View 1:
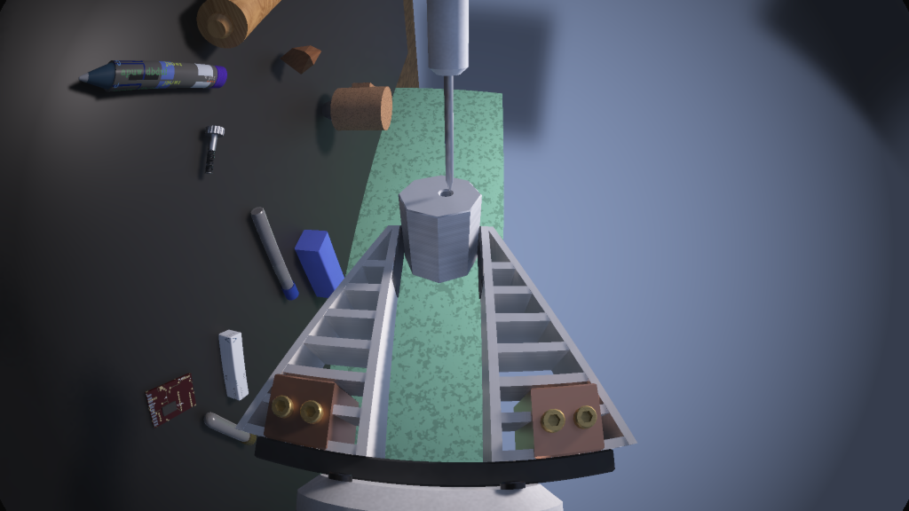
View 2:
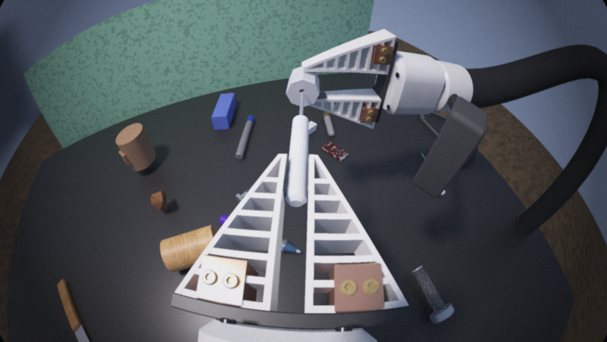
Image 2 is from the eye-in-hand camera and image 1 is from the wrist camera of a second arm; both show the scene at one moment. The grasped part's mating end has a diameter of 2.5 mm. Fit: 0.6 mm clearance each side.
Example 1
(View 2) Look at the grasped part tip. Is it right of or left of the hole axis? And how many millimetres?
right, 0.7 mm
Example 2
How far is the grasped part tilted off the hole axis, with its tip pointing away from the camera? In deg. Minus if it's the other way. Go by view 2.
-0.8
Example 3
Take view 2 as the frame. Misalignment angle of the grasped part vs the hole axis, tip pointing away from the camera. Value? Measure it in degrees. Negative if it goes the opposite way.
-0.8
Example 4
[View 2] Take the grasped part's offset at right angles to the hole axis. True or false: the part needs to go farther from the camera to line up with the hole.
True
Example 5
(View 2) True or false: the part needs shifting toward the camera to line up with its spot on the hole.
False
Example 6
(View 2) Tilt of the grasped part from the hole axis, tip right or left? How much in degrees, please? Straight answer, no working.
left, 0.9°
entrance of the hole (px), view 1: x=445, y=192
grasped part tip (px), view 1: x=449, y=190
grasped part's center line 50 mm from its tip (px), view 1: x=447, y=23
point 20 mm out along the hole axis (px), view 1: x=445, y=133
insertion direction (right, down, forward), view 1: [-0.01, 0.75, 0.66]
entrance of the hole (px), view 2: x=301, y=91
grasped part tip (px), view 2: x=302, y=91
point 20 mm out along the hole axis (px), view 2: x=300, y=105
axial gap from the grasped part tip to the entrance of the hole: 1.3 mm
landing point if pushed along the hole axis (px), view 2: x=302, y=90
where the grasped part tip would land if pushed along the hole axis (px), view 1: x=449, y=194
